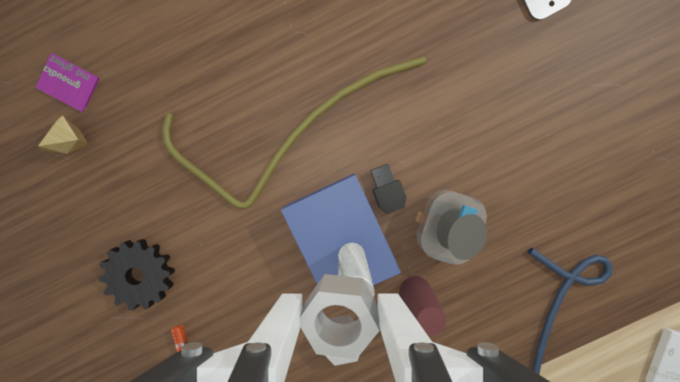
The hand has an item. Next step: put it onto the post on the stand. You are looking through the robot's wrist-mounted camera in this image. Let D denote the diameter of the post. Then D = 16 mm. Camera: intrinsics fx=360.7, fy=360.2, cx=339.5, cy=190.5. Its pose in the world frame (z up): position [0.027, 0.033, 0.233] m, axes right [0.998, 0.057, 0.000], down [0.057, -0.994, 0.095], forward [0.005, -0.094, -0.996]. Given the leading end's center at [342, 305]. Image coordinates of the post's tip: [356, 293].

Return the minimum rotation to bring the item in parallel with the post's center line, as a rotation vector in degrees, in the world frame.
[-9, 6, 0]
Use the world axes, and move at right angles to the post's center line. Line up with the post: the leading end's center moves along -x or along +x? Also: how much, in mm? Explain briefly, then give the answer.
Move right ≈ 6.1 mm, along [0.99, 0.12, 0.00]
Move to the far side ≈ 0.9 mm, along [0.12, -0.99, 0.00]
x: 6.1 × 0.99 + 0.9 × 0.12 = 6.1 mm
Final answer: 6.1 mm +x
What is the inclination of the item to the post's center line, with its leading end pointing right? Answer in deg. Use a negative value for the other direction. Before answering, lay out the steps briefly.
Leading end at [342, 305]
10 mm back along its center line: [339, 320]
If it were straight, that would be at [342, 316]
The difference has a component of 3.5 px left
At about 2.73 px/mm, that's 3.5 / 2.73 = 1.3 mm
Its rear end leans asin(1.3 / 10) = 7° that way, so its leading end points right
Final answer: 7
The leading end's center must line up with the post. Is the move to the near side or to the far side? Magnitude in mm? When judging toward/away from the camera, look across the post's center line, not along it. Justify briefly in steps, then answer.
Leading end at [342, 305], post at [356, 293]
Gap along the axis ≈ 13.6 mm
Pushed straight on, it lands at [341, 292]
Its miss has a component of 2.0 px to the near side
Scale that way ≈ 2.24 px/mm
Offset = 2.0 / 2.24 = 0.9 mm
Final answer: 0.9 mm to the far side
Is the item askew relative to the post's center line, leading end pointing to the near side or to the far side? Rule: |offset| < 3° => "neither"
Near side
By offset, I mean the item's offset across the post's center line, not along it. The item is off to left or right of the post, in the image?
Left
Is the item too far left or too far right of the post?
left
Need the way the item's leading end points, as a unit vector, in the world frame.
[0.11, 0.16, -0.98]
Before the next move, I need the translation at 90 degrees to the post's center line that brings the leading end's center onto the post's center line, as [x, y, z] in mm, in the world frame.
[6.2, -0.1, 0.0]
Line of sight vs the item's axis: 32°
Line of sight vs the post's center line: 21°
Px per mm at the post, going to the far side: 2.2
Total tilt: 11°
